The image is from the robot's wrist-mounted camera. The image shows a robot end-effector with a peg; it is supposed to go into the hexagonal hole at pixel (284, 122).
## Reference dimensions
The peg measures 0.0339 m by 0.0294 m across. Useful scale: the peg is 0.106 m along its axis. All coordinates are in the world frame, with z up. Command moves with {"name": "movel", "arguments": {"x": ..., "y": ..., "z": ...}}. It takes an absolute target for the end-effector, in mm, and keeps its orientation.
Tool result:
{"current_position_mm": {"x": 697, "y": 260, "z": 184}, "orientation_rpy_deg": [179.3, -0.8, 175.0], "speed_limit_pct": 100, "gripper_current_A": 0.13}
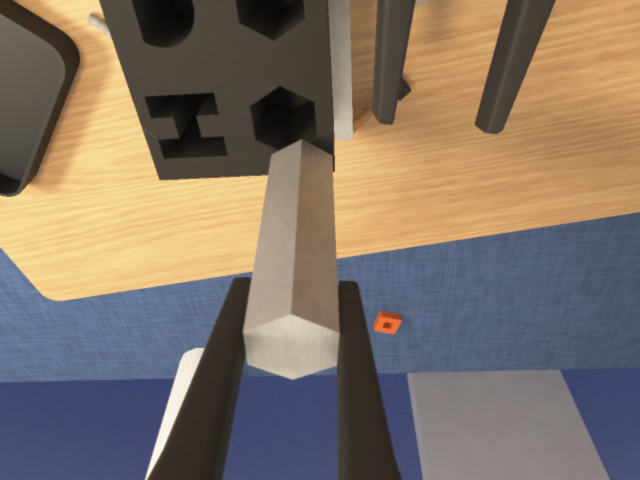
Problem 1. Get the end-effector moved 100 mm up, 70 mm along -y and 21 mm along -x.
{"name": "movel", "arguments": {"x": 676, "y": 190, "z": 284}}
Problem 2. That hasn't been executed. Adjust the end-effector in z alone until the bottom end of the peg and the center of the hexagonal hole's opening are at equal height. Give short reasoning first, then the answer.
Now at {"x": 697, "y": 260, "z": 184}
Move by {"x": 0, "y": 0, "z": -5}
x: 697 + 0 = 697
y: 260 + 0 = 260
z: 184 - 5 = 179
Answer: {"name": "movel", "arguments": {"x": 697, "y": 260, "z": 179}}
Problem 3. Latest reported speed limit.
100%
